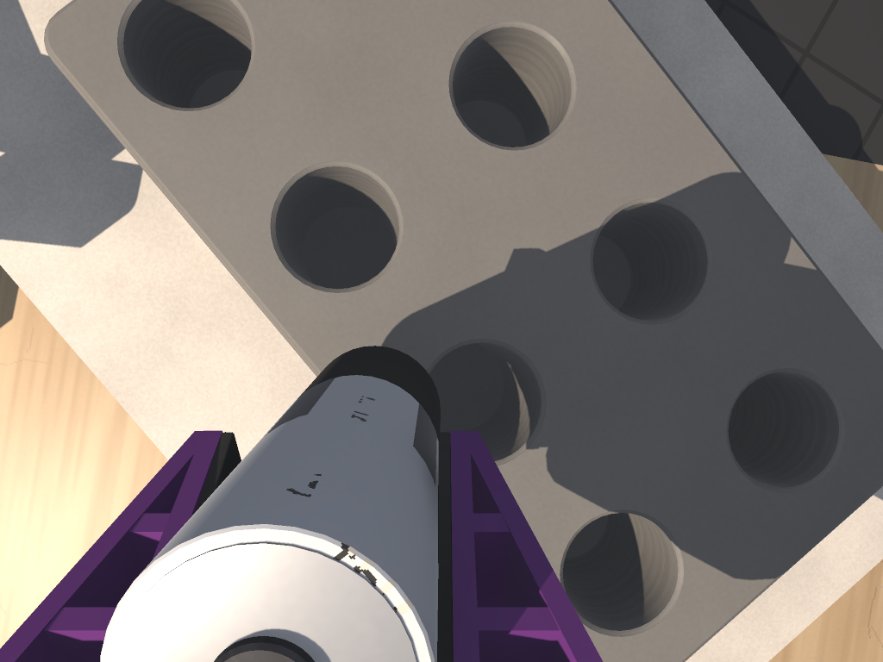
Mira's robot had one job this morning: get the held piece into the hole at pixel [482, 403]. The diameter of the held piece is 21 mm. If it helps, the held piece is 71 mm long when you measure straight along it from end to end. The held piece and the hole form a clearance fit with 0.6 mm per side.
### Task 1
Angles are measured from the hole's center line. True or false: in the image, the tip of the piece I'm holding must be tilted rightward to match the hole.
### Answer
False
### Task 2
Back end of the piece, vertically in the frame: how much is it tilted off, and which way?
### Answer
8°, down
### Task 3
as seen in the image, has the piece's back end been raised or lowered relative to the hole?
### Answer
it's been lowered.
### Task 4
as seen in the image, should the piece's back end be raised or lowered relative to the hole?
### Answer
it should be raised.
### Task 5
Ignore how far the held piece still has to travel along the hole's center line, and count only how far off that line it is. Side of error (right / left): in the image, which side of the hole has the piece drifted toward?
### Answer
Left
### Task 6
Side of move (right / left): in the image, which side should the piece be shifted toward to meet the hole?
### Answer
Right
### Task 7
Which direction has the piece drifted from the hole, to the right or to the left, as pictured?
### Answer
It has drifted to the left.
